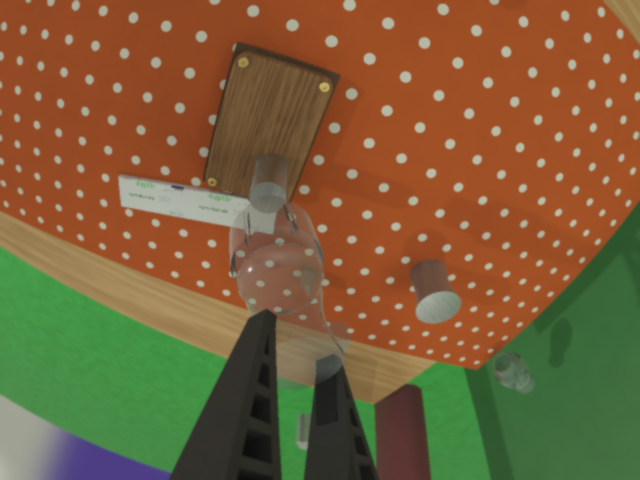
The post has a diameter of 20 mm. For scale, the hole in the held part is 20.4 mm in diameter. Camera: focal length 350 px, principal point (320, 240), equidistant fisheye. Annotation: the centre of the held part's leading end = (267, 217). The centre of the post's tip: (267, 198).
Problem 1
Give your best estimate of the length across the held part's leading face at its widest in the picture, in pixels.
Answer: 50 px
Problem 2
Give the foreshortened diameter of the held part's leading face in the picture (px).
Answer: 42 px
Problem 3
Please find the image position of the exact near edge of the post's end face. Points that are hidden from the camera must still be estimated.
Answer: (269, 182)
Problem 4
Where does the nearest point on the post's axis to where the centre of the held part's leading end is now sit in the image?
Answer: (265, 219)
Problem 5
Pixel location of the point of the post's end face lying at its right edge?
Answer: (285, 200)
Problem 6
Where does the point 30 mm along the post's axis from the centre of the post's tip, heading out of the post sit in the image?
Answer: (263, 231)
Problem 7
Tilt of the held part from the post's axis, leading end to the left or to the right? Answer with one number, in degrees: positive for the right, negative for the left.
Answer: -9
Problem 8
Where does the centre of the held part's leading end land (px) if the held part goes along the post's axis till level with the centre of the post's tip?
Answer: (270, 196)
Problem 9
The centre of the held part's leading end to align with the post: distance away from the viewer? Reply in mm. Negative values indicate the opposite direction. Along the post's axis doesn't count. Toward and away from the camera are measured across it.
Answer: 1.4
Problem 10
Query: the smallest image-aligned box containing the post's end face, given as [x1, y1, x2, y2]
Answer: [249, 182, 285, 213]
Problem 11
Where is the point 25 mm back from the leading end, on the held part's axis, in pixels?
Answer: (273, 247)
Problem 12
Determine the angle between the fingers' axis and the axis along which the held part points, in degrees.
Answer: 13°
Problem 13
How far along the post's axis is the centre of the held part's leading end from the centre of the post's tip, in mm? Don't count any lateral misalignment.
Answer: 20.0 mm
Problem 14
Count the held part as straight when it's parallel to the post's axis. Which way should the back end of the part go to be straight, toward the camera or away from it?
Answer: Away from the camera, by 3°.
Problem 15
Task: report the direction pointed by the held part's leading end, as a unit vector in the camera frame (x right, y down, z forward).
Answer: [-0.22, -0.58, 0.78]
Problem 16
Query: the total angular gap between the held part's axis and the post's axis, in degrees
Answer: 9°
